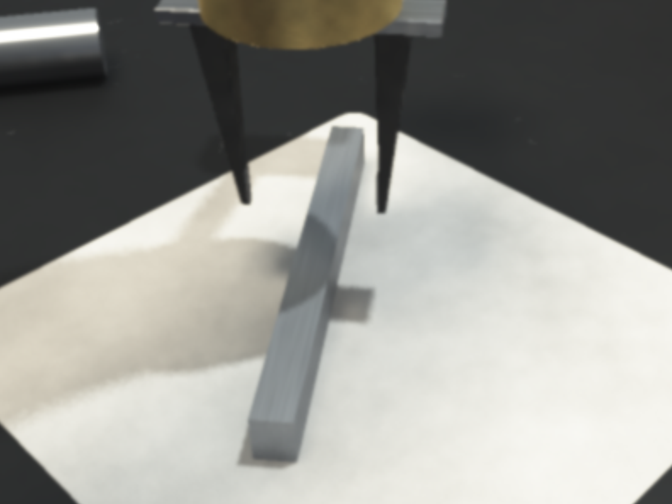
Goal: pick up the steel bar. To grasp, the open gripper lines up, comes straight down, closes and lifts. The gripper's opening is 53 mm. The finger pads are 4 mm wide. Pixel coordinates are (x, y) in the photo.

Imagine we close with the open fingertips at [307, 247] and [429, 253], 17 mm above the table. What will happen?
A finger hits the steel bar on the way in.
